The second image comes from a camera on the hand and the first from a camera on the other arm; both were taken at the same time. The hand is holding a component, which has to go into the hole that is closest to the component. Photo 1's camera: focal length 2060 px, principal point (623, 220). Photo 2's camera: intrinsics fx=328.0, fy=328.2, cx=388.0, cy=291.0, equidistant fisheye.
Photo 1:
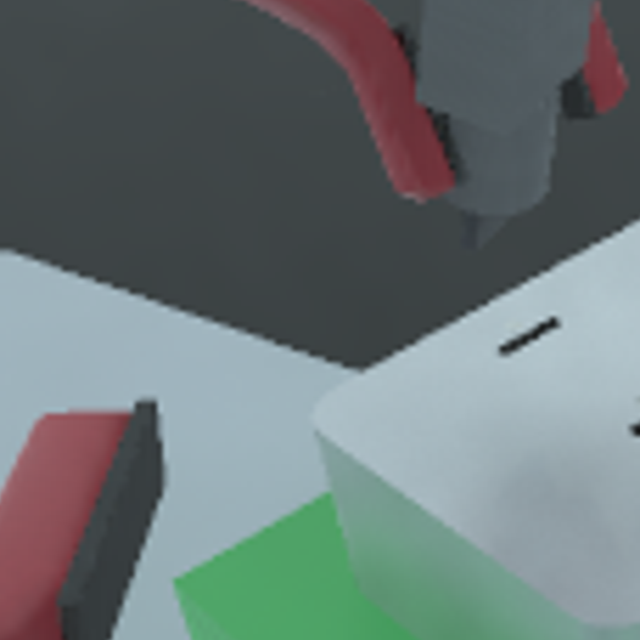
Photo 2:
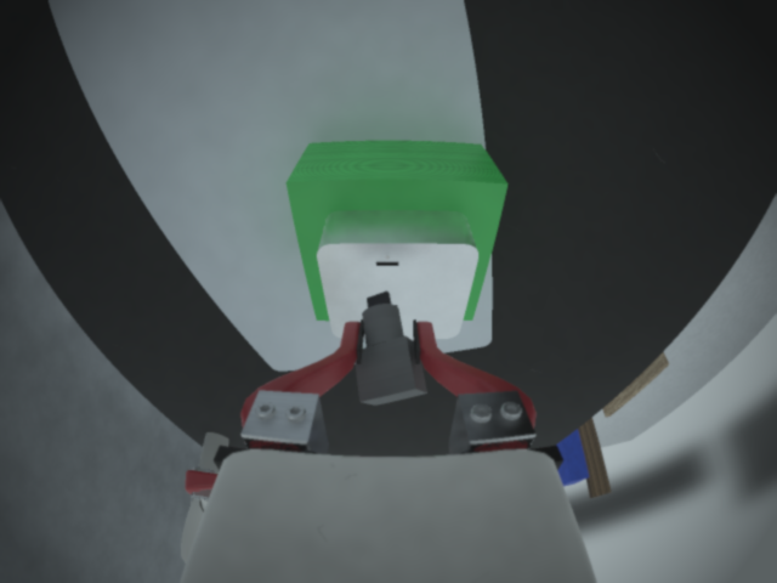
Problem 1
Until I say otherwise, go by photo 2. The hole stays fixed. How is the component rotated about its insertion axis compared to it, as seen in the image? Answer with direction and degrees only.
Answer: counterclockwise 25.4 degrees
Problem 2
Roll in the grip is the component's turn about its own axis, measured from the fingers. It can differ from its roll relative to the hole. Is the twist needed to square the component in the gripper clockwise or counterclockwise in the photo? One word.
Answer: clockwise
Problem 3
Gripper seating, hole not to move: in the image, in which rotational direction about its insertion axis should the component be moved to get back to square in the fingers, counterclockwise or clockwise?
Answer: Clockwise
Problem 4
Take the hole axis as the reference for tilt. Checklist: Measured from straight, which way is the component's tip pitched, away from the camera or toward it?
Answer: The tip is pitched 14.7° toward the camera.
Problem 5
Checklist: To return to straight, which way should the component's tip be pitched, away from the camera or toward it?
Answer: The tip should be pitched 14.7° away from the camera.
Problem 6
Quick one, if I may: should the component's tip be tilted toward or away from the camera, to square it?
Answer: Away
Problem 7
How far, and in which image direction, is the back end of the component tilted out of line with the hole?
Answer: 9.0° to the right
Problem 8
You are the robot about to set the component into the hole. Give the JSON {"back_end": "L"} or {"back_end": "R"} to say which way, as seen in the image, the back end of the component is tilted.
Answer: {"back_end": "R"}
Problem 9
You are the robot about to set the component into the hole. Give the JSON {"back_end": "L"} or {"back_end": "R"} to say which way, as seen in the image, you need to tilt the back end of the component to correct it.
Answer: {"back_end": "L"}
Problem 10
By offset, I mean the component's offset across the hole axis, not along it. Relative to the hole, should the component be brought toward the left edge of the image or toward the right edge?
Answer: It should be brought toward the right edge.
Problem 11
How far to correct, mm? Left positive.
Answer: -4.0 mm
